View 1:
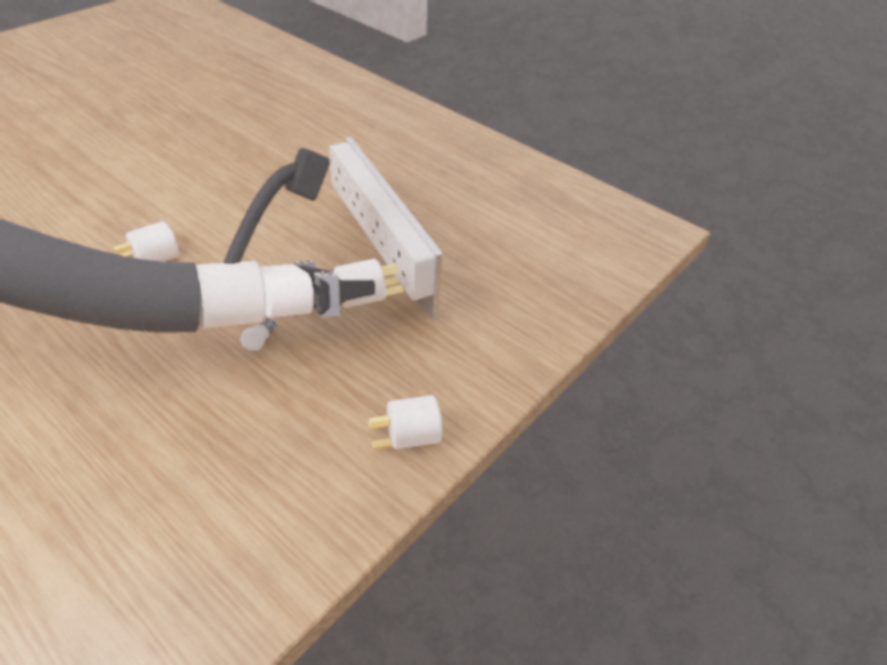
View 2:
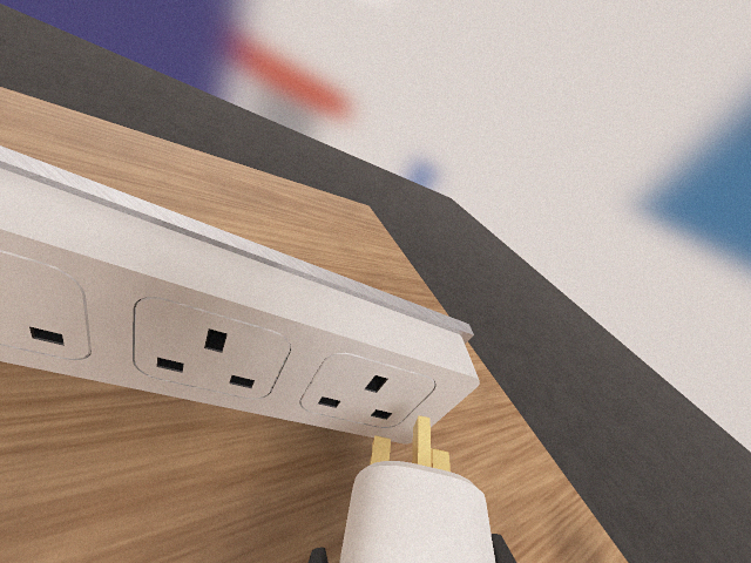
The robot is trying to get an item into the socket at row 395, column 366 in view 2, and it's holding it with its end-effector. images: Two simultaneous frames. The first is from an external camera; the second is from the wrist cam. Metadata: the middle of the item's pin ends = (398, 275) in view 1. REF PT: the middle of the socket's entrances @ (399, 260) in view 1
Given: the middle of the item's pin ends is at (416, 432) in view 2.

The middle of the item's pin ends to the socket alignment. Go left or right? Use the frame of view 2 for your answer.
Left
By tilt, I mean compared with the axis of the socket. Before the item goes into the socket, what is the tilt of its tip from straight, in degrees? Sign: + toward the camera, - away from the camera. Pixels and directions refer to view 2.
-2°
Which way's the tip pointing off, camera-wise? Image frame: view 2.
Away from the camera.
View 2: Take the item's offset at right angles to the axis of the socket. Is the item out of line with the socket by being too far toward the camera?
No
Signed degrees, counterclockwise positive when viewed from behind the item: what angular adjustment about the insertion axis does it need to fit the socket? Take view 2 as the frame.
-18
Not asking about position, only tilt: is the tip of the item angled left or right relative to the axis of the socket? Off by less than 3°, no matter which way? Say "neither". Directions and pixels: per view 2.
Right
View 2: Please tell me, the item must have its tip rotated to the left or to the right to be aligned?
To the left.
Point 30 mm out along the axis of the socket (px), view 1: (371, 268)
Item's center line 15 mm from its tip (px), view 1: (383, 278)
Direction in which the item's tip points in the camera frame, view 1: [0.95, -0.22, 0.20]
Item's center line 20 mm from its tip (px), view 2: (415, 499)
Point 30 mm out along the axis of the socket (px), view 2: (368, 494)
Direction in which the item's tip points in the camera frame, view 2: [0.14, -0.55, 0.82]
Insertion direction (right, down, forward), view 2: [-0.04, -0.57, 0.82]
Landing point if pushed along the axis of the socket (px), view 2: (412, 407)
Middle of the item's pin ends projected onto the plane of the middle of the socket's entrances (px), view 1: (407, 272)
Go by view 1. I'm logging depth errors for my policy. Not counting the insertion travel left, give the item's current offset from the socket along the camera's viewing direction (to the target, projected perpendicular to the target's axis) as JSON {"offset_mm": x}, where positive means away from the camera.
{"offset_mm": -14.2}
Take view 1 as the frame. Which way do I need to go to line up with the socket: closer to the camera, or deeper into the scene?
Deeper into the scene.
